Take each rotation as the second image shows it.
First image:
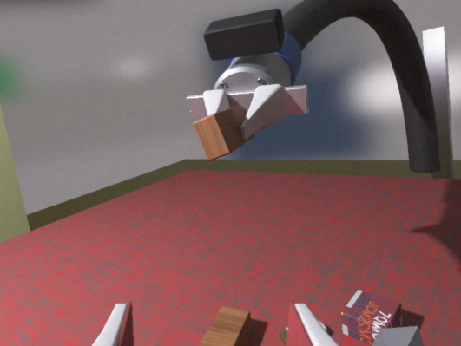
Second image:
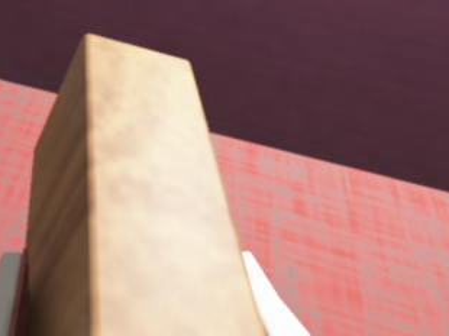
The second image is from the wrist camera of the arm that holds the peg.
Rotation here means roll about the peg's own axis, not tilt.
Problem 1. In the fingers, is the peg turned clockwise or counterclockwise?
Clockwise
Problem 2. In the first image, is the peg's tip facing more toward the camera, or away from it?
Toward
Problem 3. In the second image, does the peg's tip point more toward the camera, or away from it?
Away
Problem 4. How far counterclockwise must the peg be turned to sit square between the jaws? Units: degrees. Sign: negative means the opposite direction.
+20
